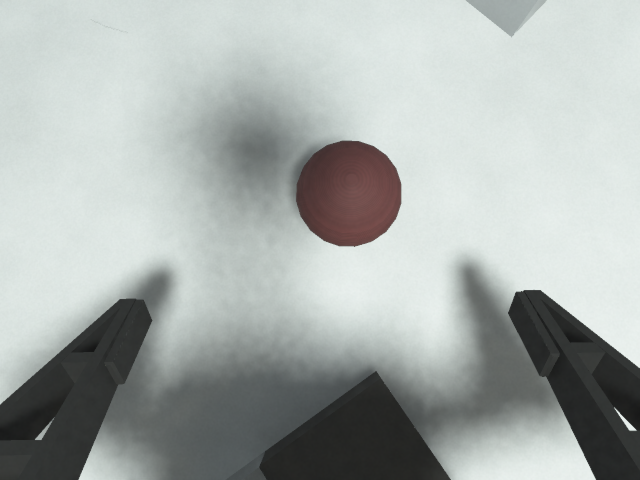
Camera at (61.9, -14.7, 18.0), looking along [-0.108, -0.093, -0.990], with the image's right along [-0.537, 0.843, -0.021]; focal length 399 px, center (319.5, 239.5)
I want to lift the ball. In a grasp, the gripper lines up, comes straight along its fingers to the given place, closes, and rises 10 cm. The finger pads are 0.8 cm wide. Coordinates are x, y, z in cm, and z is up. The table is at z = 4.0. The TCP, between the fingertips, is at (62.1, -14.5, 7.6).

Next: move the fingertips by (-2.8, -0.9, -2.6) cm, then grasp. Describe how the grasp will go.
It's held firmly, and lifts cleanly.
